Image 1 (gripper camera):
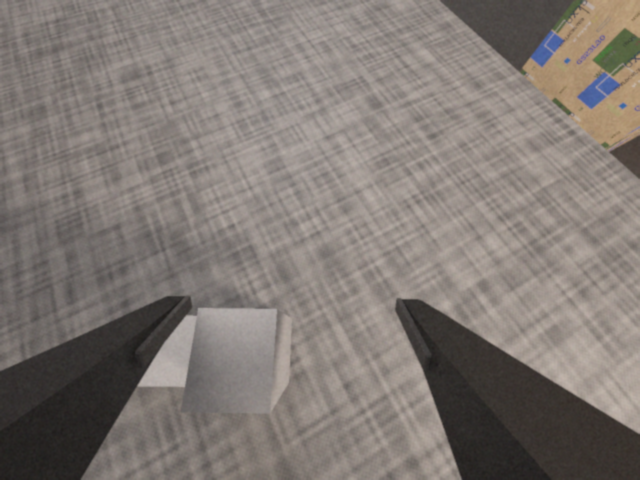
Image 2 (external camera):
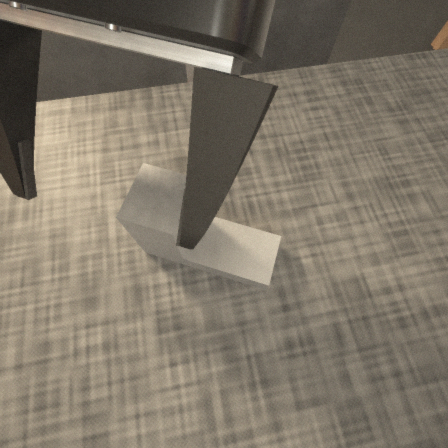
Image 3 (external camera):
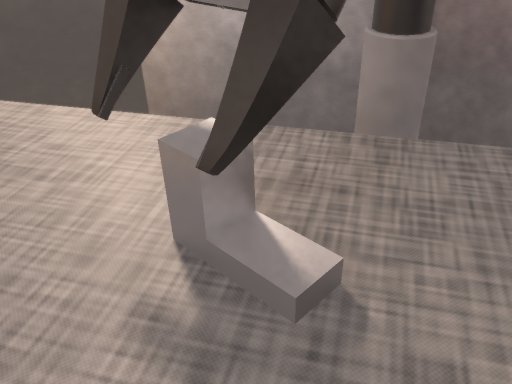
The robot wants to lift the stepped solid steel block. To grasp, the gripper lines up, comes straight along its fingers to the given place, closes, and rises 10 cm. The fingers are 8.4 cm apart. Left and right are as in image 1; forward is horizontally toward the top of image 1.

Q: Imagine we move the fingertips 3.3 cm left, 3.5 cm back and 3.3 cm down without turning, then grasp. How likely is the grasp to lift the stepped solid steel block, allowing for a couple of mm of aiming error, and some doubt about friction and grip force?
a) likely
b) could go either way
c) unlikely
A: b

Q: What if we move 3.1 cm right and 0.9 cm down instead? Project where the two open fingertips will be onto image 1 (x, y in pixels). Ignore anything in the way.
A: [270, 303] and [457, 306]

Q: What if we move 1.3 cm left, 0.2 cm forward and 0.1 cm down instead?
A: [163, 295] and [364, 298]
